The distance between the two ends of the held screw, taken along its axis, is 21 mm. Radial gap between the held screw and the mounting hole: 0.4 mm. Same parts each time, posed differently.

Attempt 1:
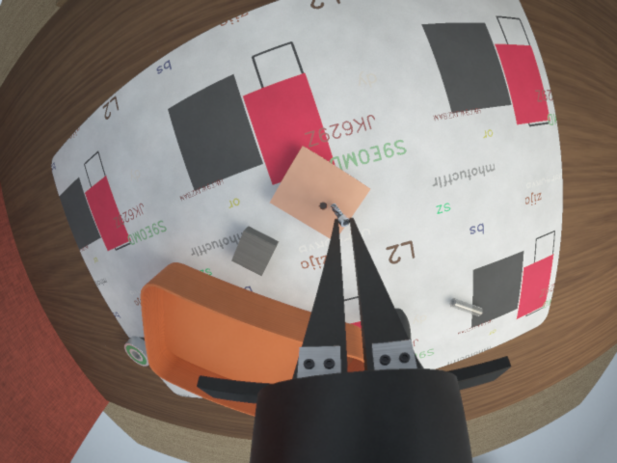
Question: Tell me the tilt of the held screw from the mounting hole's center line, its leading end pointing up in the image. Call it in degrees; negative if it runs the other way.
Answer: +21
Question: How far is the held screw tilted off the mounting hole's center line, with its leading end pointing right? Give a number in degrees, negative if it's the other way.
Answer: -24
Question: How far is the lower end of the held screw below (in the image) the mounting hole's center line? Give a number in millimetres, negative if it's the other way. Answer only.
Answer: -1
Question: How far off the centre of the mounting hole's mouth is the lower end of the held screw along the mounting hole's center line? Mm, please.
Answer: Can't tell exactly when looking along the axis: about 0 to 10 mm. A side view would help.

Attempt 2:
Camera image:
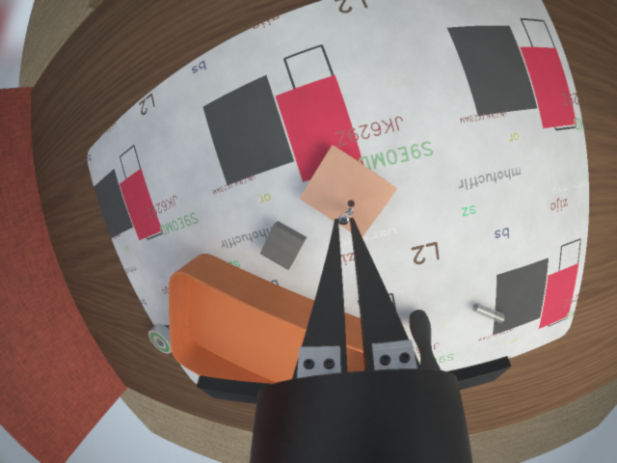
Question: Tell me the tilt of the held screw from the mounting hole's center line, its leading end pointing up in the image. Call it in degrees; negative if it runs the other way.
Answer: +5
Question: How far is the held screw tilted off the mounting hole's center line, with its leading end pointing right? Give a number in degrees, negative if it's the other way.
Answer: +11
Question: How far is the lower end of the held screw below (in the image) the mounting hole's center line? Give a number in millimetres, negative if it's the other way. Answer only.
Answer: +4
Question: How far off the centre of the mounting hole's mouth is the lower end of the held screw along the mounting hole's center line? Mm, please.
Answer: Can't tell exactly when looking along the axis: about 0 to 14 mm. A side view would help.

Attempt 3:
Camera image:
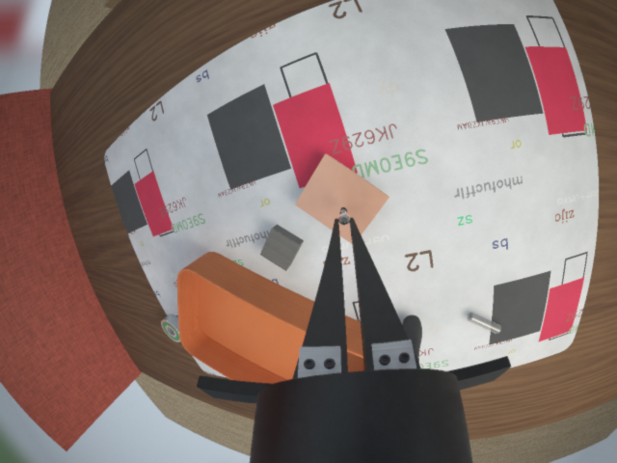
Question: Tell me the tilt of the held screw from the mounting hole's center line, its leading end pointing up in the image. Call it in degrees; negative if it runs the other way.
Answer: -2
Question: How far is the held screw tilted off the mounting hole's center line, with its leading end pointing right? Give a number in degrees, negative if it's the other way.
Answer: -13
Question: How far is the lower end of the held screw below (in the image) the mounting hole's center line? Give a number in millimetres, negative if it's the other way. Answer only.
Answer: -1
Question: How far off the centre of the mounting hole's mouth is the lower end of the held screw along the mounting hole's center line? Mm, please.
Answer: Can't tell exactly from this far: about 0 to 17 mm. A closer look would help.

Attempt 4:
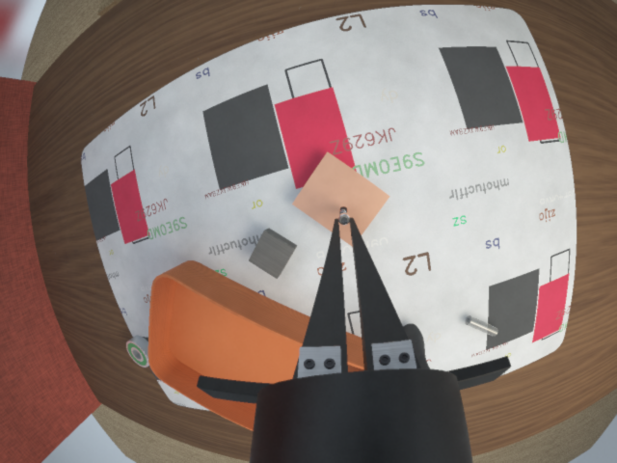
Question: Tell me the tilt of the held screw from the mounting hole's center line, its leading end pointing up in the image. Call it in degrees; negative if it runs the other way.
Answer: +8
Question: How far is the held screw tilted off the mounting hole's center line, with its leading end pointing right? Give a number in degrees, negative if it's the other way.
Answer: -4
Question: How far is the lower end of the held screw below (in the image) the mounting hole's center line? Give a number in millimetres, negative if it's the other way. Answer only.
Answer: +1
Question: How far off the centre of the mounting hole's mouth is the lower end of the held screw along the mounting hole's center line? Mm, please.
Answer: Can't tell exactly when looking along the axis: about 0 to 12 mm. A side view would help.

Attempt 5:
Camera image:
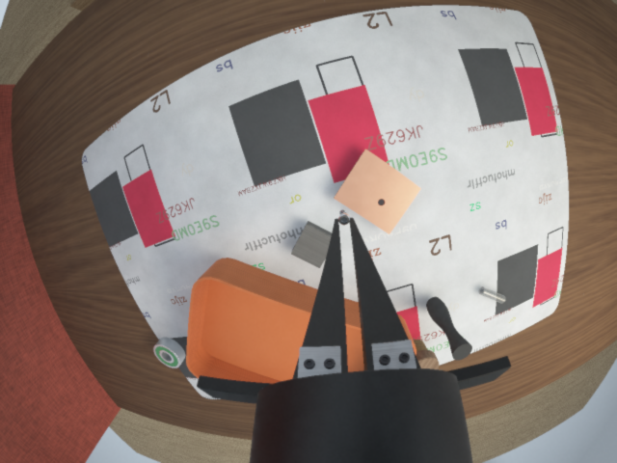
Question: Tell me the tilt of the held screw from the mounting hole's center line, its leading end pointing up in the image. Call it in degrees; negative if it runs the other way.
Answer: +1
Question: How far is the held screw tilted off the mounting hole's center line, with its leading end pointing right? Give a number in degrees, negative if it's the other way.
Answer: 0
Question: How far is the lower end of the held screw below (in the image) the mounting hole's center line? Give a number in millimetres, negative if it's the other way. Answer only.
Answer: +4
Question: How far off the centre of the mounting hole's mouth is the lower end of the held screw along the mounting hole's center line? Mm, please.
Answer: Can't tell exactly from this far: about 9 to 32 mm. A closer look would help.

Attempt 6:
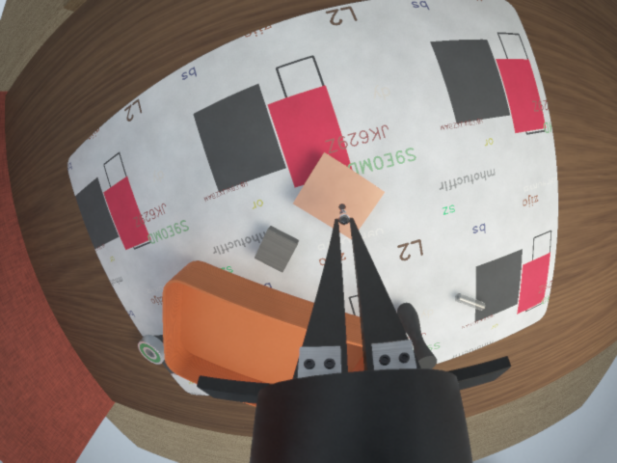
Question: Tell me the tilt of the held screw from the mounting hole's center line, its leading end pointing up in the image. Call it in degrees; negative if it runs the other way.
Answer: 0
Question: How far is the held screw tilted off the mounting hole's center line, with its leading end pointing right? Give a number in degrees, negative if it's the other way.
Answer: 0
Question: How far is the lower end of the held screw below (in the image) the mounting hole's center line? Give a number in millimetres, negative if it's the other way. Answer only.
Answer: 0
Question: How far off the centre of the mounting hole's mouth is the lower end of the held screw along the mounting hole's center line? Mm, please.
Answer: Can't tell exactly when looking along the axis: about 4 to 27 mm. A side view would help.

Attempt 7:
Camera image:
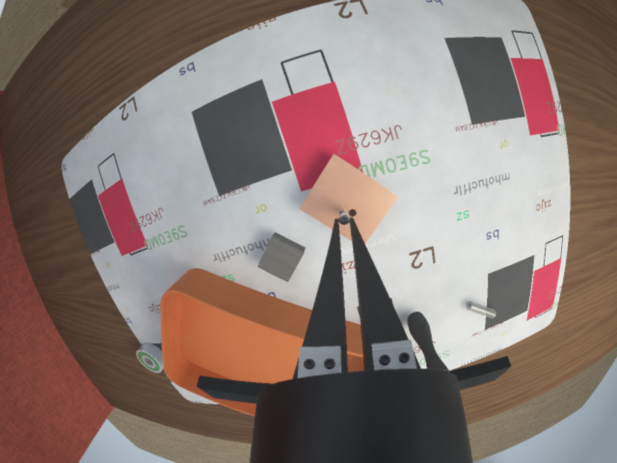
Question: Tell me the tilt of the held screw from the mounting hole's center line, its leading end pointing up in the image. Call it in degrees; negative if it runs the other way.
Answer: 0
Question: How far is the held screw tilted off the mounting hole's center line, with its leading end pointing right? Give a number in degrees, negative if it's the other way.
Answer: 0
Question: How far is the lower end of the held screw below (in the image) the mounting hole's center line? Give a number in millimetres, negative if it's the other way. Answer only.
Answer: -1
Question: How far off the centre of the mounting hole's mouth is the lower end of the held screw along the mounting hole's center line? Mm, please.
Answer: Can't tell exactly when looking along the axis: about 0 to 10 mm. A side view would help.
